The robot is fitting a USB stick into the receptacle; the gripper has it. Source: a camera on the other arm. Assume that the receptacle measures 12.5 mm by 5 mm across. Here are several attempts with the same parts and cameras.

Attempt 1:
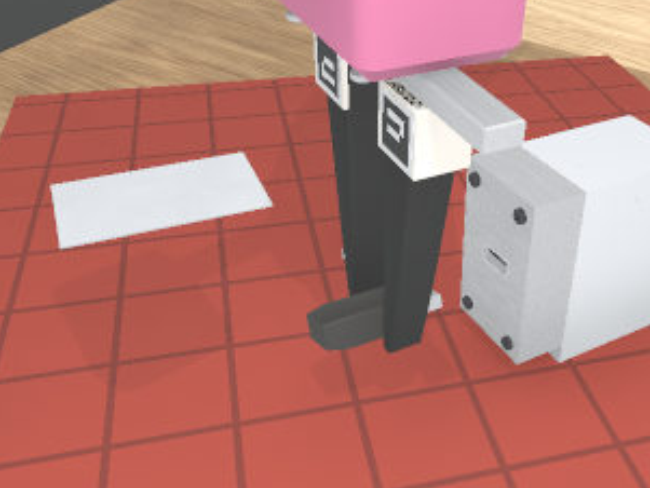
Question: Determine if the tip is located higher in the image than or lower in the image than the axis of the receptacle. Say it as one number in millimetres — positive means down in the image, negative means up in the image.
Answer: 4
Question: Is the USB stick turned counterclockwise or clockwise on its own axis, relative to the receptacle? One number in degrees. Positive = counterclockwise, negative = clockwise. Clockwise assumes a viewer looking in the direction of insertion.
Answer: 19
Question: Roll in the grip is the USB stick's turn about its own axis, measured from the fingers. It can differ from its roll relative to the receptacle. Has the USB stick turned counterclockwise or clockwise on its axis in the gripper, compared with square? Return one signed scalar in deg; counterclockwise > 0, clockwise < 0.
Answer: 23
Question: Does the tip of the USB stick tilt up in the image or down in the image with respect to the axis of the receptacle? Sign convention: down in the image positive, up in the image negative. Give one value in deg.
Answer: 1

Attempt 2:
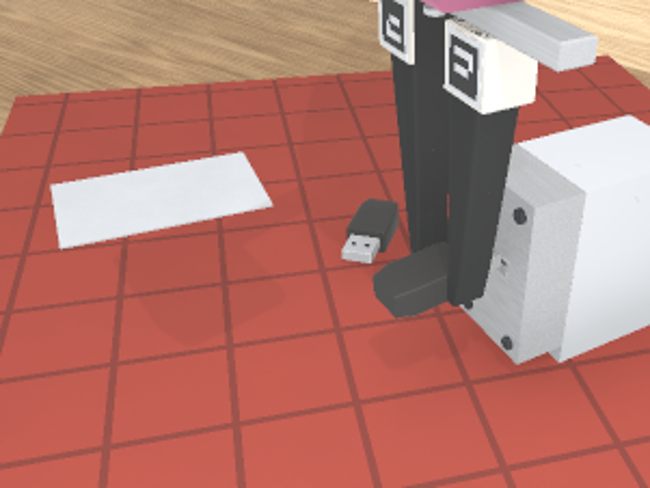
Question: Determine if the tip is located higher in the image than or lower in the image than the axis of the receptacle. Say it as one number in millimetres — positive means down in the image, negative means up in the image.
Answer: -3
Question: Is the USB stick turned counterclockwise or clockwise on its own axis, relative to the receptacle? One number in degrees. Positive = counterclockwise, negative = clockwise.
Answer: 1
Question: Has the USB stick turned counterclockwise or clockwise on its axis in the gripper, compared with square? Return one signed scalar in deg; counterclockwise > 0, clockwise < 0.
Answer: 0
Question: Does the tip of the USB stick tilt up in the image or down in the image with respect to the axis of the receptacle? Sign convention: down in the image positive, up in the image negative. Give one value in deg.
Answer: -5

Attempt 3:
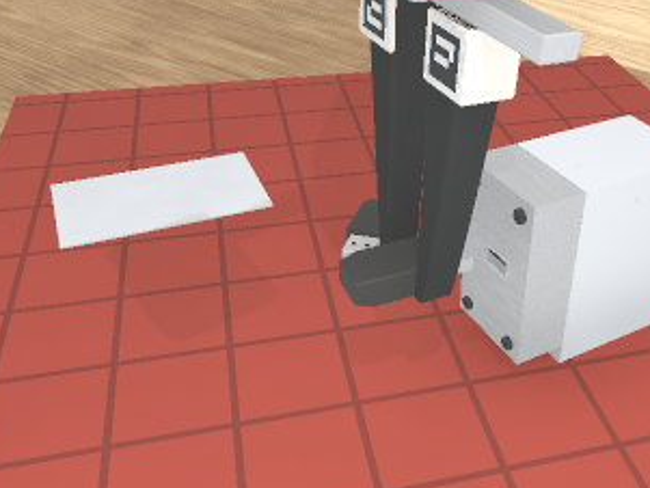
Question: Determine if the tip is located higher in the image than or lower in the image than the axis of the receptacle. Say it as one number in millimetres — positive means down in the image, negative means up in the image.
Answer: -5
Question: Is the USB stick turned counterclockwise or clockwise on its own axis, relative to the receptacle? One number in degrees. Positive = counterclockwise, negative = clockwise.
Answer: -1
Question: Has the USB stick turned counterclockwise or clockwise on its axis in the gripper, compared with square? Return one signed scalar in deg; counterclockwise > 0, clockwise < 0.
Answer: 0
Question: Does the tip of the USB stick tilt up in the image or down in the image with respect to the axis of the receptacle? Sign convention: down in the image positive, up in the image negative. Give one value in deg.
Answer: 3

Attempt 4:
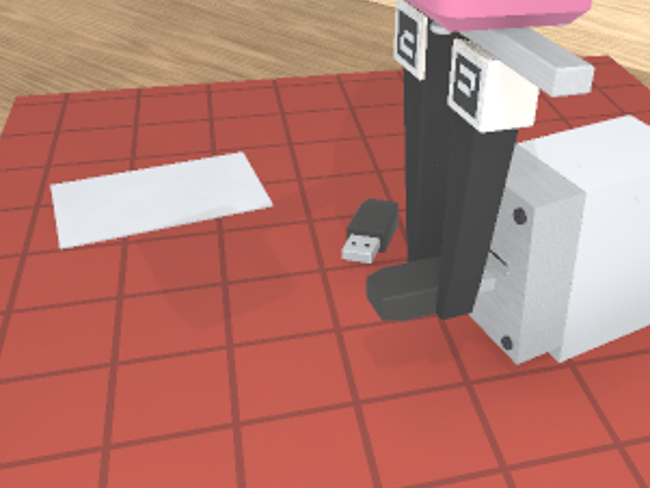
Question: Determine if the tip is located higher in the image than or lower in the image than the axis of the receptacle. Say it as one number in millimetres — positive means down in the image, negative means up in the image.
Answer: 3
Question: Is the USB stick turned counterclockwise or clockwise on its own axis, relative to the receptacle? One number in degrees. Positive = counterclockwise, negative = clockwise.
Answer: 0
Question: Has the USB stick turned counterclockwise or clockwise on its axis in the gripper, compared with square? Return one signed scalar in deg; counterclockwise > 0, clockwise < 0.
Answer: 0
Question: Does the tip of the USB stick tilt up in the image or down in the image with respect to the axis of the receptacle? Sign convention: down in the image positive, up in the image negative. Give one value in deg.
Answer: 6

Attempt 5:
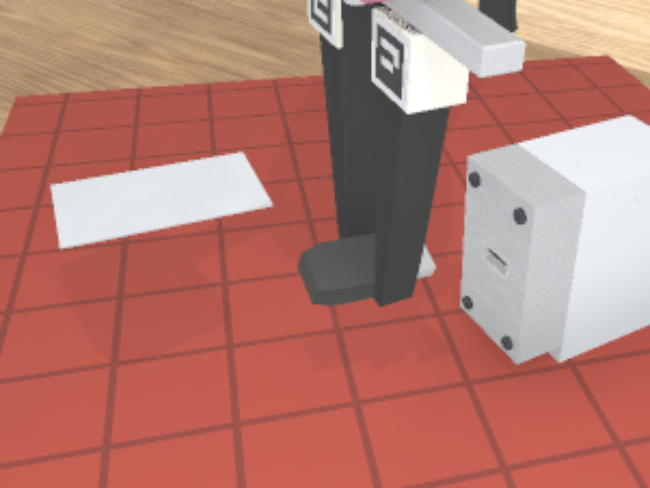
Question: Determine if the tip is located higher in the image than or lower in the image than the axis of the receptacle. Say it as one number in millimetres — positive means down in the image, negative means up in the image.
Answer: -8
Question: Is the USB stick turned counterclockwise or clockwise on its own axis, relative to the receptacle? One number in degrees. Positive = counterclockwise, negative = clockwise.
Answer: -25
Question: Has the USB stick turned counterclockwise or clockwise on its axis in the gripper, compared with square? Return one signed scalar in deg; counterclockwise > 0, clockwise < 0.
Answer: -21
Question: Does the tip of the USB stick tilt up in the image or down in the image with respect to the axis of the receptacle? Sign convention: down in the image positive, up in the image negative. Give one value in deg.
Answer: 5

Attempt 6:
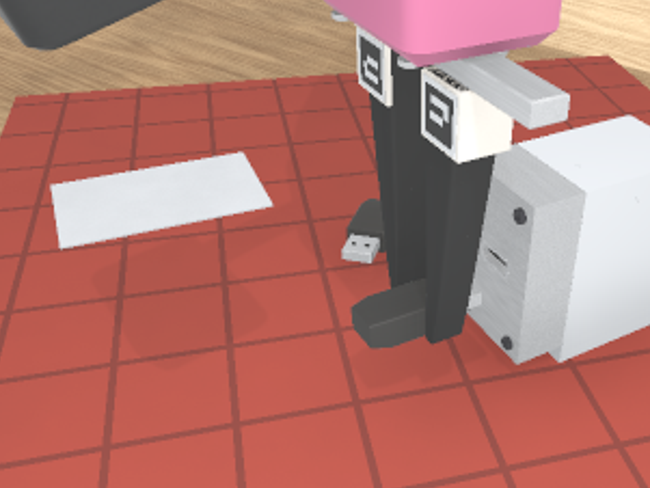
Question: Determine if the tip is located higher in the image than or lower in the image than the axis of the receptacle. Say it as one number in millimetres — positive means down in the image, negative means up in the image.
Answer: 7
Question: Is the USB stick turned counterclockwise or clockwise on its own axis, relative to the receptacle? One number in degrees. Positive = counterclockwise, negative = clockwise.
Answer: 7
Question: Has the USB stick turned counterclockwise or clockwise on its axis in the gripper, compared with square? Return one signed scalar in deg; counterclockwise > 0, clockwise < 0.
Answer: 7
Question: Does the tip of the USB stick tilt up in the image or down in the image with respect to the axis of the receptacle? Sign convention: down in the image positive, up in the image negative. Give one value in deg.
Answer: 0

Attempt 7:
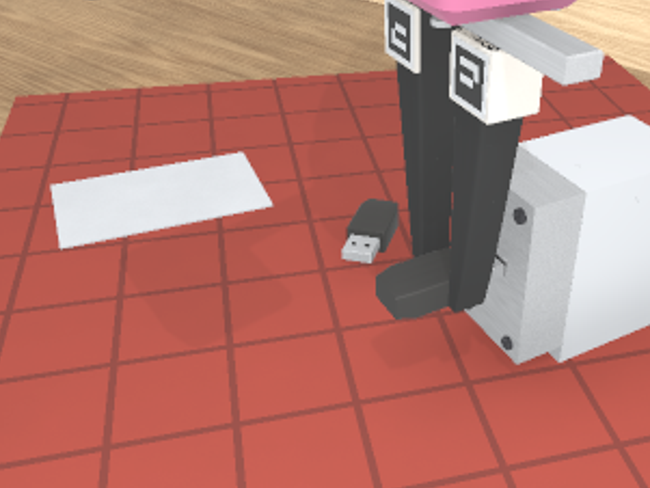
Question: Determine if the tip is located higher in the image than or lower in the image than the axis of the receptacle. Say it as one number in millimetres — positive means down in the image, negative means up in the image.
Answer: 0
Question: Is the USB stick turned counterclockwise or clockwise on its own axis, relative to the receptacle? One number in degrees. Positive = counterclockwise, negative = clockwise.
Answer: 0
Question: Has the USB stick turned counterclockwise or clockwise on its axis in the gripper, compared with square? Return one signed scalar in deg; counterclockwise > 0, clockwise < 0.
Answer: 0
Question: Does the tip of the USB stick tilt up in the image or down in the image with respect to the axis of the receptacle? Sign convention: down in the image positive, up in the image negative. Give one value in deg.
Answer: -1
